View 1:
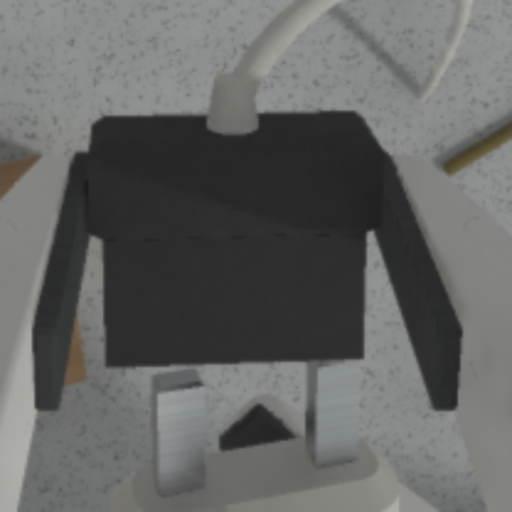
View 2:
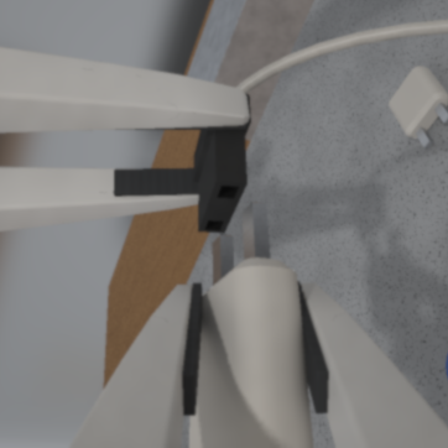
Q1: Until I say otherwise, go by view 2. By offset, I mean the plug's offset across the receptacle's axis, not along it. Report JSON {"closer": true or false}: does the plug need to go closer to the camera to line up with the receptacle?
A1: {"closer": false}
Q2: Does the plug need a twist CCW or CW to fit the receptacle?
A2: It needs an 11° twist CCW.
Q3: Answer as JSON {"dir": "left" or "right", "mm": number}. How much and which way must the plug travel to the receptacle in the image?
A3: {"dir": "left", "mm": 4.6}
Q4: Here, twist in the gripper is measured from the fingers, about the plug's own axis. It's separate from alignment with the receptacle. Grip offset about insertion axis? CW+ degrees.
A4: +22°
